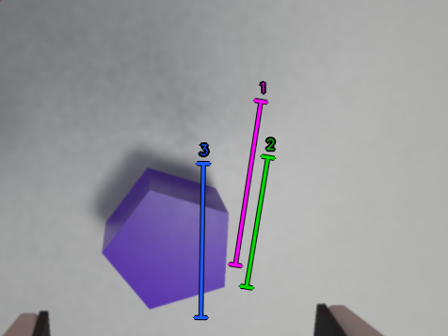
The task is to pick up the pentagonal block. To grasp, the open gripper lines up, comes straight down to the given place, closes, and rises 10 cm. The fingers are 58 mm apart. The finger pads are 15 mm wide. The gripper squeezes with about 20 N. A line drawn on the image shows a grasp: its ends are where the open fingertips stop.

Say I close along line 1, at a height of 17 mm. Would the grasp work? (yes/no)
no
